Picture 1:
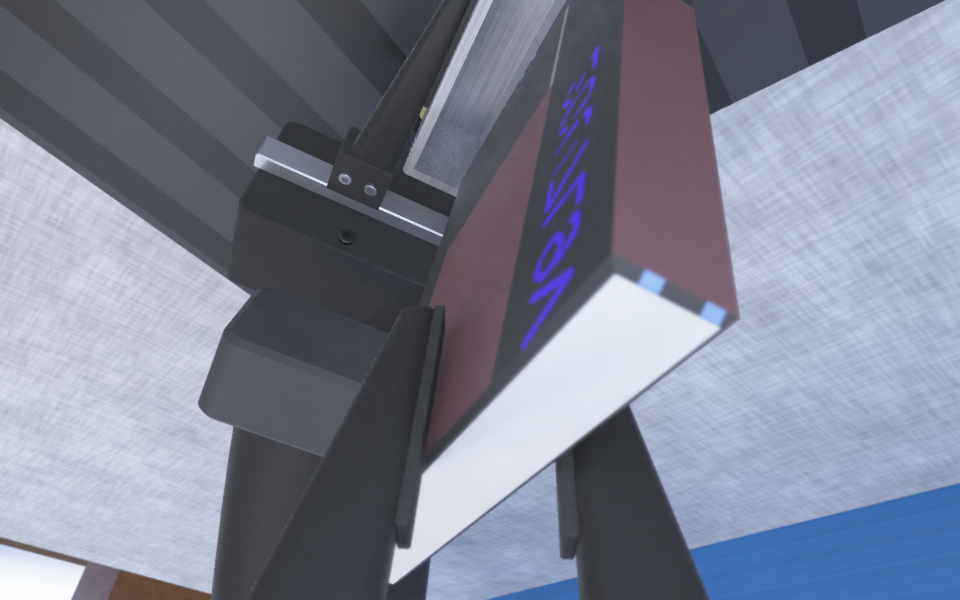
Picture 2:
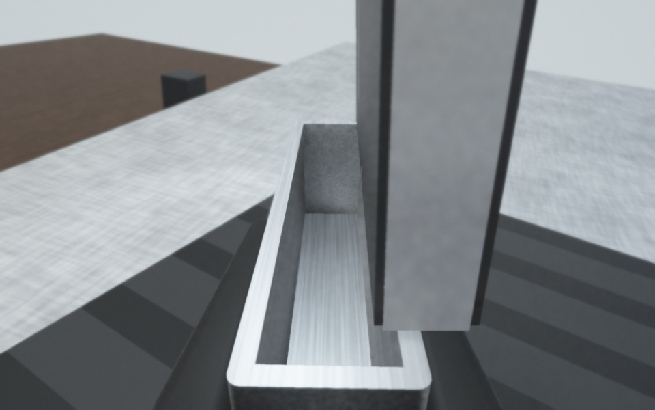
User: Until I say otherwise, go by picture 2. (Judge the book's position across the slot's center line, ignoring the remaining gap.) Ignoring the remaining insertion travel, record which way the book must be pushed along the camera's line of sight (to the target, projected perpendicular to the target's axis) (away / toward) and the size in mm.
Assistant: Toward, 3 mm
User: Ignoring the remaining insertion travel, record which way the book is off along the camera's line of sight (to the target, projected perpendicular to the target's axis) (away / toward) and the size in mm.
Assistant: Away, 3 mm
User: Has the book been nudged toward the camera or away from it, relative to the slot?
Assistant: Away from it
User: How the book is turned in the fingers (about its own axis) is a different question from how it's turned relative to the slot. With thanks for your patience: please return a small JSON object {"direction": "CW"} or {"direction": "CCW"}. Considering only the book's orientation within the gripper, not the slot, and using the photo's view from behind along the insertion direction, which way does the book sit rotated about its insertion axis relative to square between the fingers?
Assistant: {"direction": "CW"}
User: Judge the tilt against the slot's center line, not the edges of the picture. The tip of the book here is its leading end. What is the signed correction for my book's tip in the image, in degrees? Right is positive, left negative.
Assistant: -2°
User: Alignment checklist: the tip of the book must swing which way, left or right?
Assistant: left
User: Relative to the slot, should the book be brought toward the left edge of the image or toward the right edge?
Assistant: It should be brought toward the left edge.
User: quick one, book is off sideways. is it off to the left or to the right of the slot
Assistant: to the right
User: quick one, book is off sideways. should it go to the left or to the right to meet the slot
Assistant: to the left
